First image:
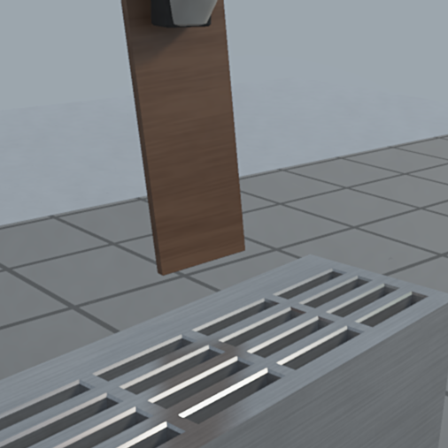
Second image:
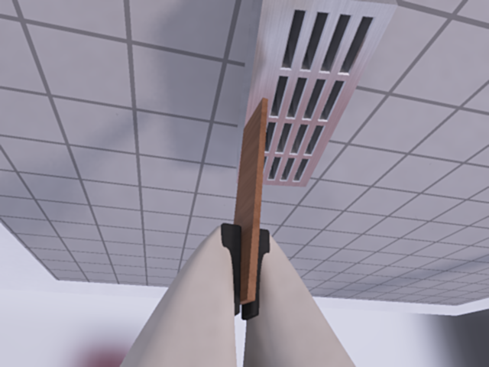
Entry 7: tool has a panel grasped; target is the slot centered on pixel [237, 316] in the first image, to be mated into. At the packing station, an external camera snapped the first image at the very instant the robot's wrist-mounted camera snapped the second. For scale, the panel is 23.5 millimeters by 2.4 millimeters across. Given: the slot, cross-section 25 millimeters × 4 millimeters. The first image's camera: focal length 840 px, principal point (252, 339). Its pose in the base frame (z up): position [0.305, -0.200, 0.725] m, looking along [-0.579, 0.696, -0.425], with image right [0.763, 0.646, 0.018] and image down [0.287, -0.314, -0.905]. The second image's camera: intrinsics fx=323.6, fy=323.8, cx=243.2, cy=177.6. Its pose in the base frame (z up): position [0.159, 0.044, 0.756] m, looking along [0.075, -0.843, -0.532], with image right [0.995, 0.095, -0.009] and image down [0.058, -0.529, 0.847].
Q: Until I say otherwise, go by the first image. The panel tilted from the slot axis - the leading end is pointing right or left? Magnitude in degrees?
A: right, 5°
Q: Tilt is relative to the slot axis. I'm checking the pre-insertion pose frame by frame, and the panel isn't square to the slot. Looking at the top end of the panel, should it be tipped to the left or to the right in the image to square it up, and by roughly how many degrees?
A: To the right, about 5°
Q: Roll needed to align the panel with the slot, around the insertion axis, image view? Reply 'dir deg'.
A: ccw 14
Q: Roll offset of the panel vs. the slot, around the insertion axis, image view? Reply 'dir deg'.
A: cw 14
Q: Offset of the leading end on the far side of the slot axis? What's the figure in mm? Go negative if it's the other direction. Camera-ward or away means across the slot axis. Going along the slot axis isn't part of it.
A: 7.2
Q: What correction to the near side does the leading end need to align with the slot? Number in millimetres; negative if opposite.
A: 7.2
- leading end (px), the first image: (202, 262)
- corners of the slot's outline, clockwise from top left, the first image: (195, 329), (264, 299), (276, 303), (207, 334)
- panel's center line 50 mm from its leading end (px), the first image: (178, 43)
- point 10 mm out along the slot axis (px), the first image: (238, 276)
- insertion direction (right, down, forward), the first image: [-0.02, 0.90, 0.43]
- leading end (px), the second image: (255, 114)
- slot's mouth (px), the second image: (278, 98)
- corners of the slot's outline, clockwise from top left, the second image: (279, 76), (288, 77), (277, 117), (269, 116)
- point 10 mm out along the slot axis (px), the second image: (279, 114)
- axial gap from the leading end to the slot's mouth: 11.0 mm
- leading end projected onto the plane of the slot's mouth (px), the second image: (254, 96)
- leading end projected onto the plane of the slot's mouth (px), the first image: (202, 304)
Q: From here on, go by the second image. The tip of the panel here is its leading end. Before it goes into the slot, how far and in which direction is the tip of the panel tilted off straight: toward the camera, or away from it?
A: 3° toward the camera
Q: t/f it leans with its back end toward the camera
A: false
